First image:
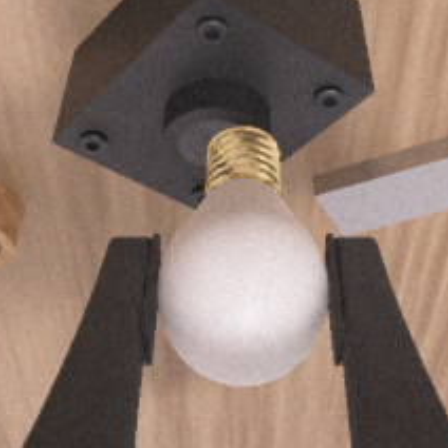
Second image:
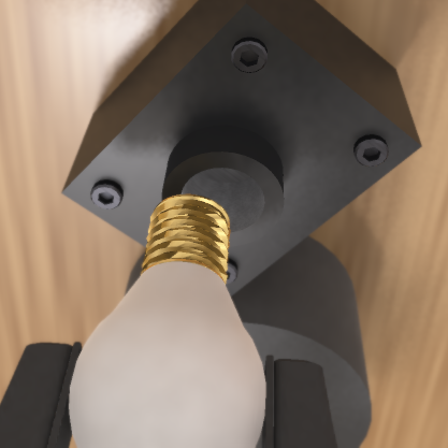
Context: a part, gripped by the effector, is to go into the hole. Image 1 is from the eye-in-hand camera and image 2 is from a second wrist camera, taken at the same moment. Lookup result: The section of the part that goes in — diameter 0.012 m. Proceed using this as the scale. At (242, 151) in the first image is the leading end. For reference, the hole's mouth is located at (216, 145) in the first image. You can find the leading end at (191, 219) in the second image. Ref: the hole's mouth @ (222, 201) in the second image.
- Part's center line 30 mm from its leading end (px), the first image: (242, 315)
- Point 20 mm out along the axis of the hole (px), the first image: (211, 254)
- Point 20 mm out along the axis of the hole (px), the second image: (213, 309)
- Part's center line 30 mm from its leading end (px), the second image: (164, 428)
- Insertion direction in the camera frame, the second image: [0.05, -0.48, 0.88]
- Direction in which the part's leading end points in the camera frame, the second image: [0.06, -0.59, 0.80]
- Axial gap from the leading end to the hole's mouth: 2.4 mm
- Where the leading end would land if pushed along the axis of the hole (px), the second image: (192, 207)
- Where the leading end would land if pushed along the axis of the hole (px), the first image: (243, 139)
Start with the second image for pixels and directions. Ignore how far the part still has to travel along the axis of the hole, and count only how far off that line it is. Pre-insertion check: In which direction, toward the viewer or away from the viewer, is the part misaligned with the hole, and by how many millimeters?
Away from the viewer, 1.9 mm
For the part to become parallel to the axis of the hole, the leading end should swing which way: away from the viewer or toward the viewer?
Away
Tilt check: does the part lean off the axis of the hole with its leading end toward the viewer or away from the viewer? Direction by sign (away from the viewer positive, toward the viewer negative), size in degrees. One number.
-7.7
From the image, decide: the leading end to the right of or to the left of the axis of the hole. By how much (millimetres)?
Left, 4.3 mm
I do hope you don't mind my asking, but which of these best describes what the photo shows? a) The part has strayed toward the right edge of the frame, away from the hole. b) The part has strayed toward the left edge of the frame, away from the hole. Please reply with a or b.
b
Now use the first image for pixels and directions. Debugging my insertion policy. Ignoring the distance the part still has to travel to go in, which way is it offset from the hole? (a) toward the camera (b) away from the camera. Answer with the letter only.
a
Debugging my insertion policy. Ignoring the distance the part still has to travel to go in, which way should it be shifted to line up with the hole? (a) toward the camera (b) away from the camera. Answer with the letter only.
b
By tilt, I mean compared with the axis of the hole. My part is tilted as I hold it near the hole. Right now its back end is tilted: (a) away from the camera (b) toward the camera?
b
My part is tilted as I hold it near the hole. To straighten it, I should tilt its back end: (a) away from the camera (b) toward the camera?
a
